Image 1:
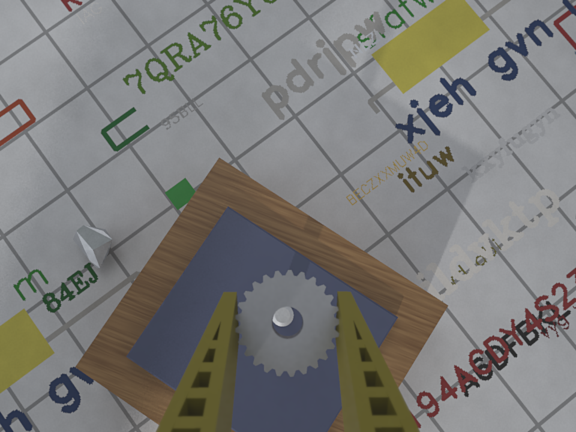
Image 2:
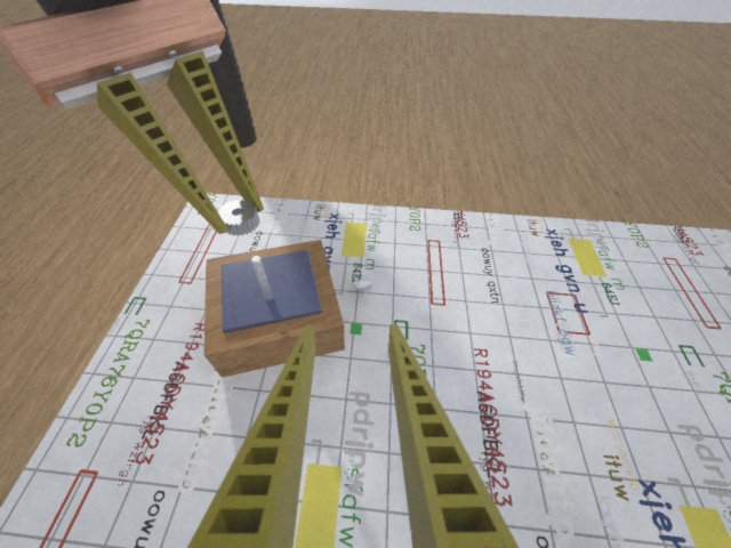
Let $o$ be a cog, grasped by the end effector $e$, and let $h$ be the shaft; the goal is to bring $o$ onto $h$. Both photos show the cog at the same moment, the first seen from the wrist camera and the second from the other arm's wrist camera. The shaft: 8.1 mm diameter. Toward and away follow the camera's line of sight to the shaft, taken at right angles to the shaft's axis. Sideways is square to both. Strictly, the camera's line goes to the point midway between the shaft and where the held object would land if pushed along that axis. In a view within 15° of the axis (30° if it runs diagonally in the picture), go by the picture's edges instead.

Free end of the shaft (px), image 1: x=282, y=315
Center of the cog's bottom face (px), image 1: x=287, y=320
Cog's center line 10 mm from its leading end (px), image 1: x=287, y=322
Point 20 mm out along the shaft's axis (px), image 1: x=282, y=317
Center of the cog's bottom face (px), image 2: x=241, y=223
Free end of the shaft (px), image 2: x=255, y=258
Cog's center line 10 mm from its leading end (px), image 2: x=237, y=213
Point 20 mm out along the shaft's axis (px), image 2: x=250, y=242
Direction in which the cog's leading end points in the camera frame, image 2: [-0.01, 0.61, 0.79]
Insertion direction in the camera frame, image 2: [-0.01, 0.61, 0.79]
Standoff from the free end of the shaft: 42 mm
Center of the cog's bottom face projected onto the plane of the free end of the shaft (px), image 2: x=253, y=259
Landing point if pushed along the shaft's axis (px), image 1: x=287, y=315
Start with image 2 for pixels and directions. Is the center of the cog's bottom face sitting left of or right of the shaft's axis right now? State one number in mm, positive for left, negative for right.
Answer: +2
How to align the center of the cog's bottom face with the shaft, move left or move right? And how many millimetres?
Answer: Right, 2 mm
